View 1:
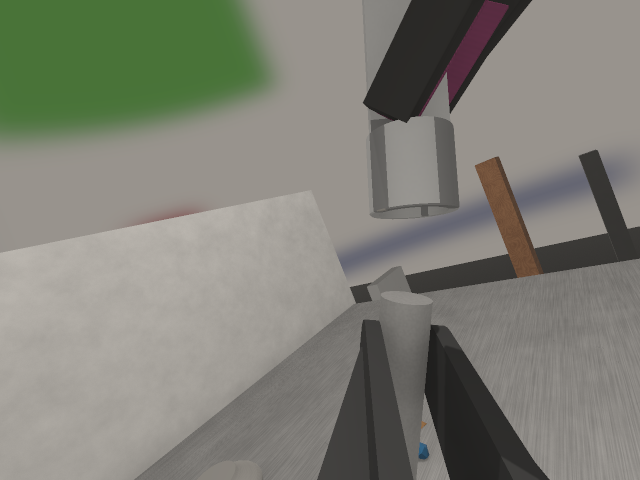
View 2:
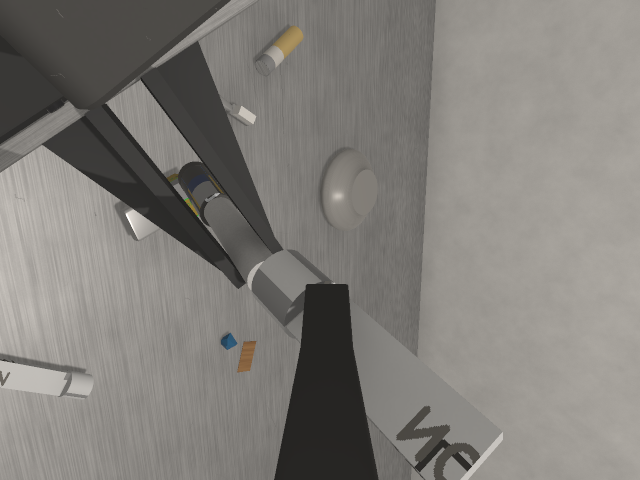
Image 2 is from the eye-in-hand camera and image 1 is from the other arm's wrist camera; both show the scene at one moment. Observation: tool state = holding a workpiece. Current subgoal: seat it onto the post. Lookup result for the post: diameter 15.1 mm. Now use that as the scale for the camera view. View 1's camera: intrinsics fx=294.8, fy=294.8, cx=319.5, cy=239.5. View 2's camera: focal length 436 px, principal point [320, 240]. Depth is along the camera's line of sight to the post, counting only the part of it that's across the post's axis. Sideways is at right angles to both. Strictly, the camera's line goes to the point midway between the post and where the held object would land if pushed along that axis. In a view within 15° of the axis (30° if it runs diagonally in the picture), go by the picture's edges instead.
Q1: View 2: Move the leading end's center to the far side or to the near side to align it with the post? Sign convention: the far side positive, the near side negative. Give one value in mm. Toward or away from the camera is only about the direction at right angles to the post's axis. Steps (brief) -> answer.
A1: View 2: leading end at [278, 276], post at [266, 277]
View 1: leading end at [412, 213], post at [406, 297]
Let g be the gap along the axis, d the offset away from view 2's camera, and s the offset to the right in view 2
s ≈ 3.7 mm
In view 2 it looks 2.2 mm out along the axis: 0.63 g + 0.77 d - 0.01 s = 2.2
In view 1 it looks 19.9 mm out along the axis: 0.97 g + 0.24 d - 0.05 s = 19.9
Solving: g = 25.1 mm, d = -17.6 mm
Answer: 17.6
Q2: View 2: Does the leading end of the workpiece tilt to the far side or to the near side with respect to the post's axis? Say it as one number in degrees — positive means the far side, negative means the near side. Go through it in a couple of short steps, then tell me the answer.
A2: If it were straight, the workpiece would be seen about 40° from end-on
It's seen about 49° from end-on
Its tail end leans 49 - 40 = 9° to the far side, so its leading end points to the near side
Answer: -9
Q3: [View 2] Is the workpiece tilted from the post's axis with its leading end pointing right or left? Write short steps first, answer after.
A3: Leading end at [278, 276]
50 mm back along its center line: [389, 384]
If it were straight, that would be at [363, 388]
The difference has a component of 24.2 px right
At about 4.24 px/mm, that's 24.2 / 4.24 = 5.7 mm
Its tail end leans asin(5.7 / 50) = 7° that way, so its leading end points left
Answer: left
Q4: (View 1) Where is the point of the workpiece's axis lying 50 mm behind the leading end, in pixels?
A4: [400, 15]
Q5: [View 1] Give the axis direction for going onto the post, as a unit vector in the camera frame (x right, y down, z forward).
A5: [-0.06, 1.00, 0.08]
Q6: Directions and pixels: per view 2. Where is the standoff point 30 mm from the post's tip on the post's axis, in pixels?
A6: [299, 323]
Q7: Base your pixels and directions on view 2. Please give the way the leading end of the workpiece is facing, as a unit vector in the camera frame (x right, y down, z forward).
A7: [-0.60, -0.47, 0.65]
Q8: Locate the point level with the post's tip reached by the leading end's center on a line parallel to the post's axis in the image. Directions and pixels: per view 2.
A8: [252, 241]
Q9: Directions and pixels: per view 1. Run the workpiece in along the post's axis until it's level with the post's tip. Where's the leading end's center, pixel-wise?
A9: [403, 315]
